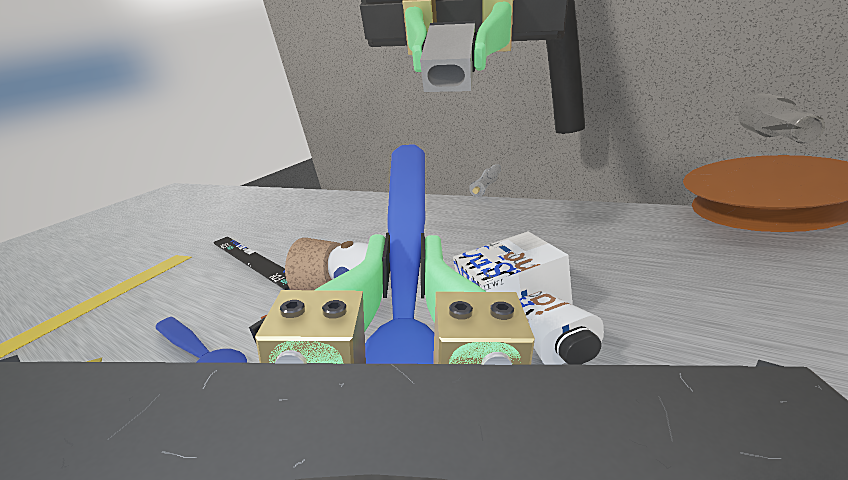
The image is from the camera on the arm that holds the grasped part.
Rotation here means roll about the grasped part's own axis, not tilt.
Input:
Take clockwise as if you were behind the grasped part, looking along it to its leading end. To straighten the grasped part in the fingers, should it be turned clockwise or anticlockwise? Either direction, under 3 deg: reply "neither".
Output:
Clockwise
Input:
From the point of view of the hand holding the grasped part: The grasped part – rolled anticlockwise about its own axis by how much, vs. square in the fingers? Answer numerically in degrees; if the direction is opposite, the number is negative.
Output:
5.4
